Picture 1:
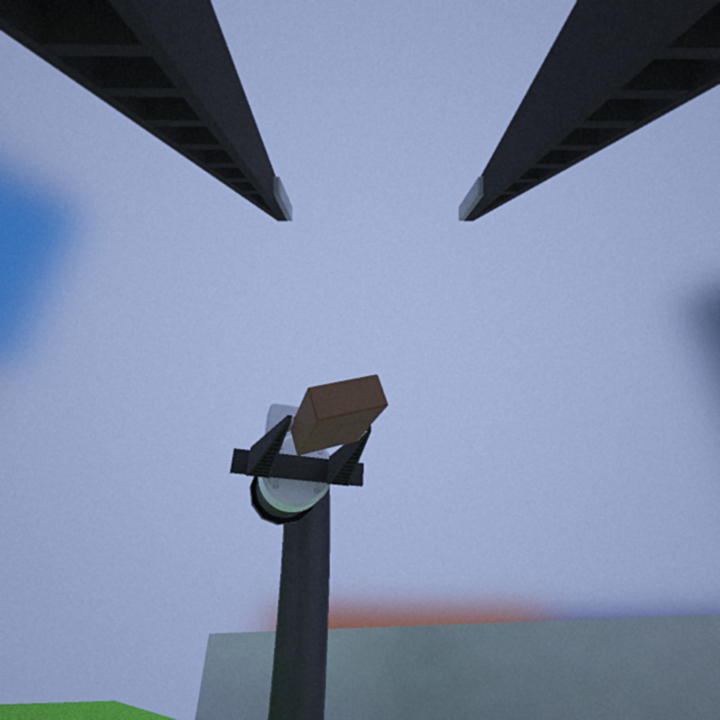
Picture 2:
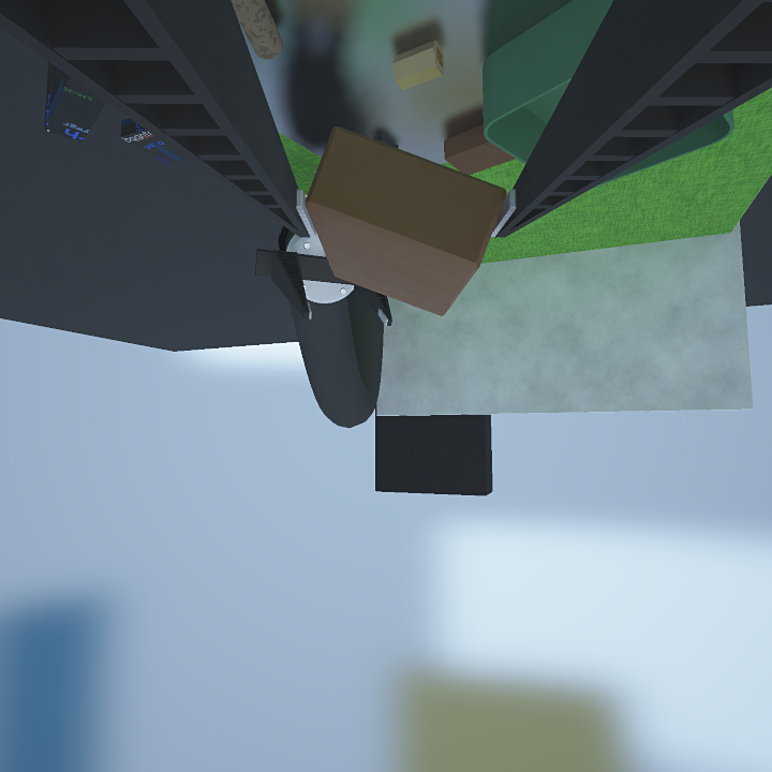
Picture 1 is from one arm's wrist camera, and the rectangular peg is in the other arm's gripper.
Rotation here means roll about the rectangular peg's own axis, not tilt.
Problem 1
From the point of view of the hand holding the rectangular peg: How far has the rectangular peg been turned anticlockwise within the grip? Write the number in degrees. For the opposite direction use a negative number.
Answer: -21
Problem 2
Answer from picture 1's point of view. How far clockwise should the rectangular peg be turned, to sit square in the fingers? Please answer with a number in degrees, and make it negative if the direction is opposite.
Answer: +21
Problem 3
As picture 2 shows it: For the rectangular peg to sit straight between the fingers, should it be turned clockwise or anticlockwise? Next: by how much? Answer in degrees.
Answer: 21° anticlockwise
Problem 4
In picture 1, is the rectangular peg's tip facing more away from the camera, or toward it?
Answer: Toward
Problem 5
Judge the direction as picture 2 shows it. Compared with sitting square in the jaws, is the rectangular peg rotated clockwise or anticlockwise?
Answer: Clockwise
